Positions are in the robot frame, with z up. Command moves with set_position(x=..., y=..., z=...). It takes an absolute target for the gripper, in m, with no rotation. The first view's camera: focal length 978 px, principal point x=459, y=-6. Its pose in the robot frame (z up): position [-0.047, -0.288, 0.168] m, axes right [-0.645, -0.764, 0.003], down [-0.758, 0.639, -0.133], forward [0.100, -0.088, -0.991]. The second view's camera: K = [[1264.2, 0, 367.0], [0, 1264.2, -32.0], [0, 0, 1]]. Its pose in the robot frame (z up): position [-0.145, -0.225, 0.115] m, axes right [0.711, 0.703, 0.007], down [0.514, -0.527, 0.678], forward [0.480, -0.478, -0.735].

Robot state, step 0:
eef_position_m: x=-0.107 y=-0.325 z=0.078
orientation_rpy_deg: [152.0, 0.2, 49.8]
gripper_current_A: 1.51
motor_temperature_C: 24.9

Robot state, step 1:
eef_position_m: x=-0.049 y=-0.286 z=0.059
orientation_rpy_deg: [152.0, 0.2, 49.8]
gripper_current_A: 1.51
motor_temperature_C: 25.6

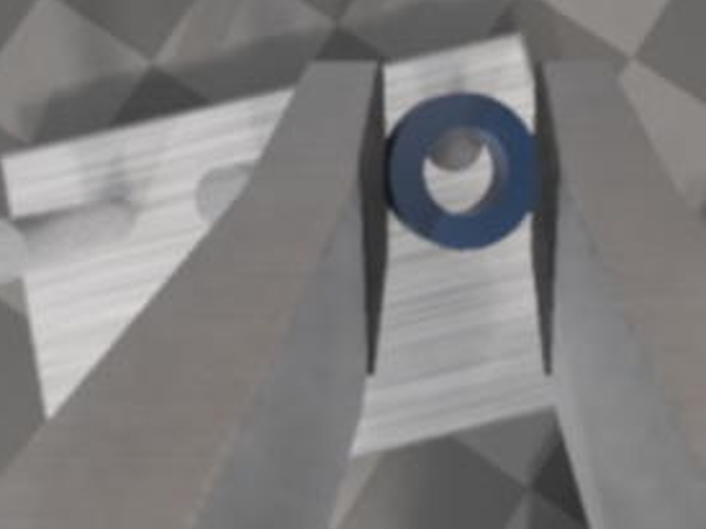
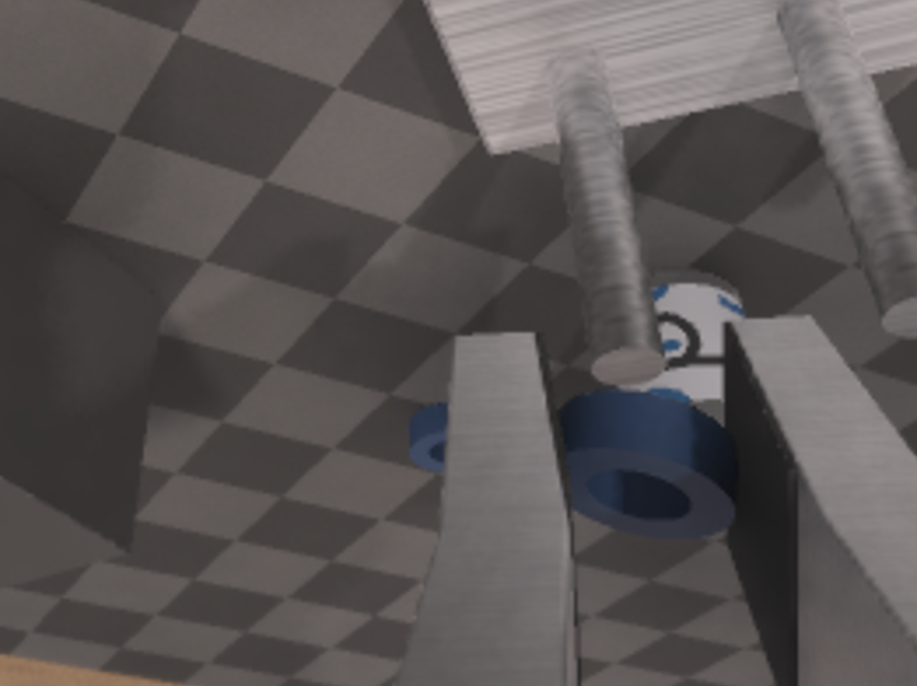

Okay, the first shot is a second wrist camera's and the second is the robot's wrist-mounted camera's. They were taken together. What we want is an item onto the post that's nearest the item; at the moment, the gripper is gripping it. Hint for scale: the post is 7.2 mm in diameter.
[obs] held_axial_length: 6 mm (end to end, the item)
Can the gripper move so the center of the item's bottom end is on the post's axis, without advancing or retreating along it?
set_position(x=-0.047, y=-0.288, z=0.059)

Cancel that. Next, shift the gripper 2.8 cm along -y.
set_position(x=-0.049, y=-0.314, z=0.059)

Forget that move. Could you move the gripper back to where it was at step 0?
set_position(x=-0.107, y=-0.325, z=0.078)
